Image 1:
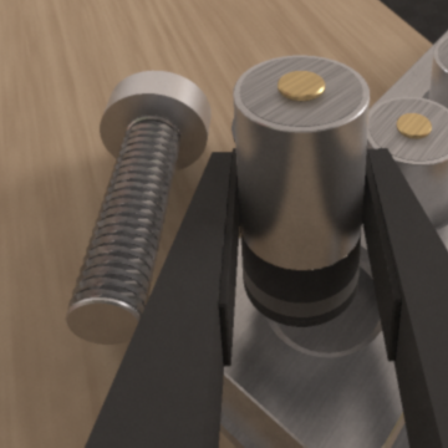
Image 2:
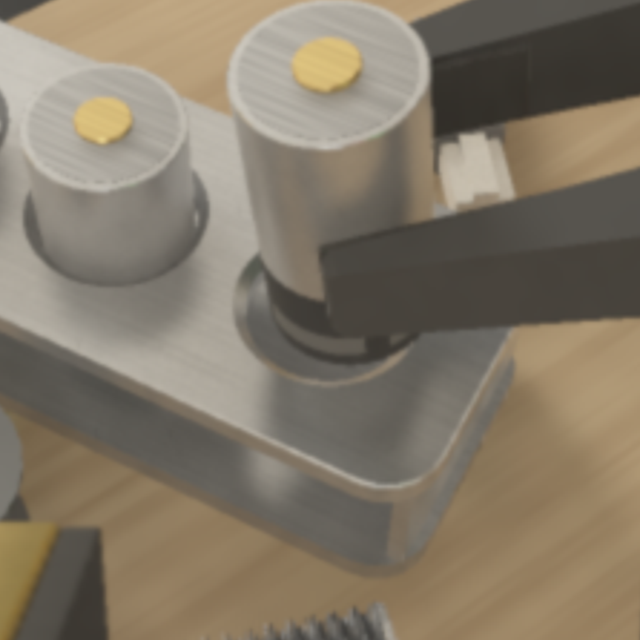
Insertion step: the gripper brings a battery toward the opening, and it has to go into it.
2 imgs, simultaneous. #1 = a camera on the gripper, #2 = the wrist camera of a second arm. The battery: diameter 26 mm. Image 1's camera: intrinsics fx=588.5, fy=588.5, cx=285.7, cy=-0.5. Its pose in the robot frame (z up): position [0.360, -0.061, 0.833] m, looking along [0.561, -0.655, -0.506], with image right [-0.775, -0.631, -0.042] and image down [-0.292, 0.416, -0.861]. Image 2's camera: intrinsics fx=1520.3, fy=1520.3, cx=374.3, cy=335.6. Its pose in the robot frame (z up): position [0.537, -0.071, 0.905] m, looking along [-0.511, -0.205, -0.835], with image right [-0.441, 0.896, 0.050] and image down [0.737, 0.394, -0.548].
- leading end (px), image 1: (300, 275)
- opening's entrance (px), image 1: (325, 290)
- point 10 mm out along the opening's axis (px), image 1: (325, 263)
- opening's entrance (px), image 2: (328, 304)
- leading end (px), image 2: (353, 296)
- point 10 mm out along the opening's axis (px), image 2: (329, 267)
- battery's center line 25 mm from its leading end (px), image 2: (341, 193)
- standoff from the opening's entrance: 10 mm
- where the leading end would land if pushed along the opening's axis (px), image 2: (351, 330)
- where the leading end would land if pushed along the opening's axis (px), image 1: (301, 301)
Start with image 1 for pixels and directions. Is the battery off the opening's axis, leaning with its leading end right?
no
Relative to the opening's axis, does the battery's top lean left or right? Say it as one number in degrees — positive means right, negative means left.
1.9
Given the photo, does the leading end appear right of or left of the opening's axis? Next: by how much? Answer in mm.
6 mm left
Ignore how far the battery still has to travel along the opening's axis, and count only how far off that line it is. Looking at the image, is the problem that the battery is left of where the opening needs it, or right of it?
It's left of it.
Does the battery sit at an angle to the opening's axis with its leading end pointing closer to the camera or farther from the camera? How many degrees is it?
5.7° closer
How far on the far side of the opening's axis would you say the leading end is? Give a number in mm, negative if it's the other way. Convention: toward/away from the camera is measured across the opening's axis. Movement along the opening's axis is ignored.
-3
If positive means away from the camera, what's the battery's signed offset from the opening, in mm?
-3 mm
